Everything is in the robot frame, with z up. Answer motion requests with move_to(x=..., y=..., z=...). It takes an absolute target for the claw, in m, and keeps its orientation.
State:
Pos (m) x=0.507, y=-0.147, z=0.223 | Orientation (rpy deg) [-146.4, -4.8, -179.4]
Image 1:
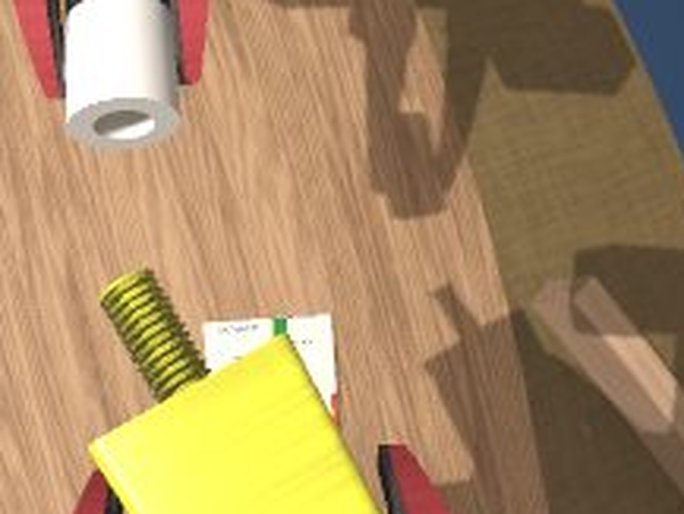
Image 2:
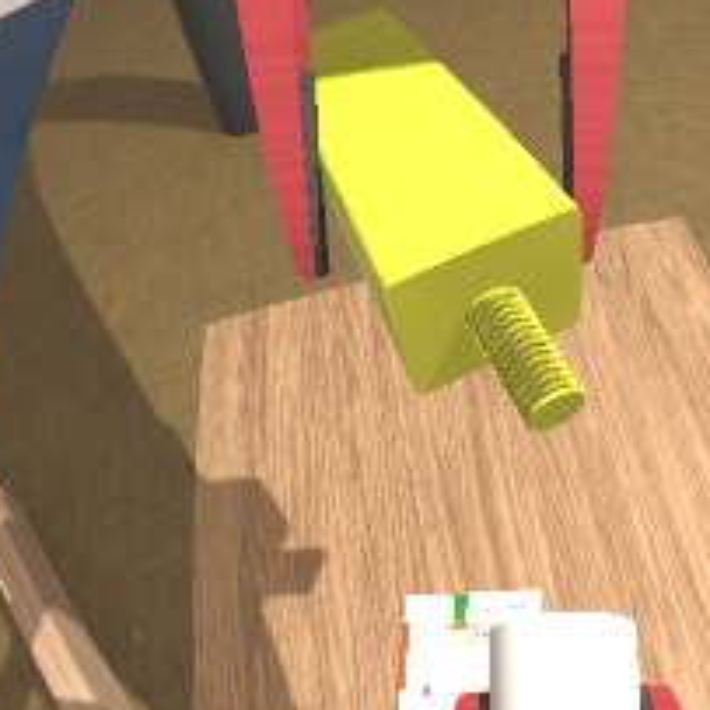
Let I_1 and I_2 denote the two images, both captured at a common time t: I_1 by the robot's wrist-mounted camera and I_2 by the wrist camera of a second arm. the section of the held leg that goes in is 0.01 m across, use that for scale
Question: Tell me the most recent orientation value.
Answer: [-146.4, -4.8, -179.4]

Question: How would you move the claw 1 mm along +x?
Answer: move_to(x=0.508, y=-0.147, z=0.223)
